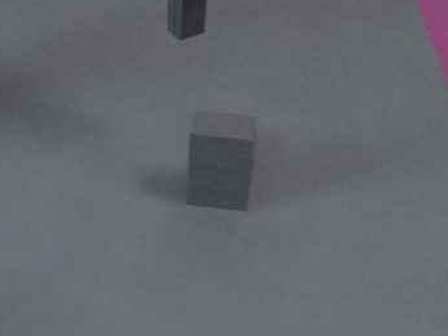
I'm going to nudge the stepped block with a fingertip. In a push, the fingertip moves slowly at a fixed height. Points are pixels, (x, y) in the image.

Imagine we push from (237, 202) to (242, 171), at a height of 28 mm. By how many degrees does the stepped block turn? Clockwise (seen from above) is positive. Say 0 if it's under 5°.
-27
